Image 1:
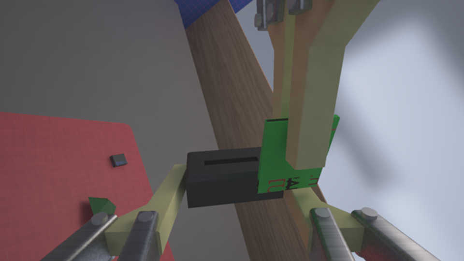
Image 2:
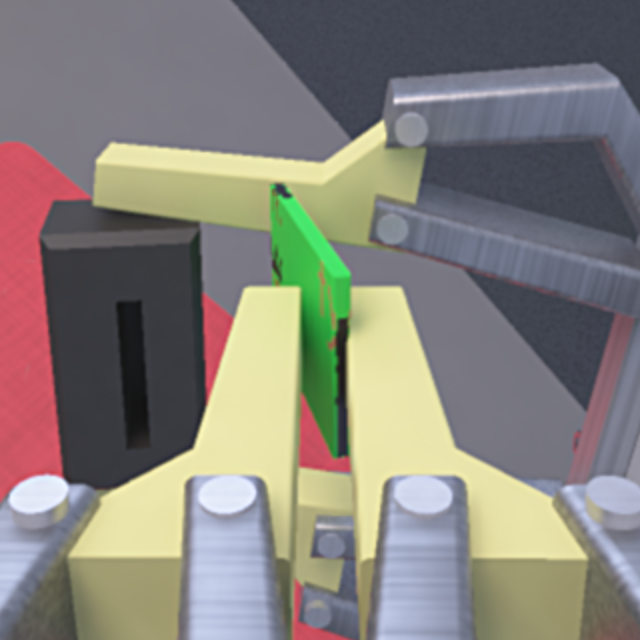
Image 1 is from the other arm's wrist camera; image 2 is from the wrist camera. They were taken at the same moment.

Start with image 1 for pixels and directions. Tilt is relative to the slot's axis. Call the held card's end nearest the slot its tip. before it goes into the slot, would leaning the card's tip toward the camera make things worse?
no

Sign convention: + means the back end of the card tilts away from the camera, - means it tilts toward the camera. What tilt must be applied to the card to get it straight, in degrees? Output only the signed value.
+7.5

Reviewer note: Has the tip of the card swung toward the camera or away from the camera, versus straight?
The tip has swung 7.5° away from the camera.

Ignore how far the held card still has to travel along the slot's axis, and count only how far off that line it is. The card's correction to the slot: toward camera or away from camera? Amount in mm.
Away from camera, 15.8 mm.

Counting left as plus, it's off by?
-24.2 mm

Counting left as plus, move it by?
24.2 mm
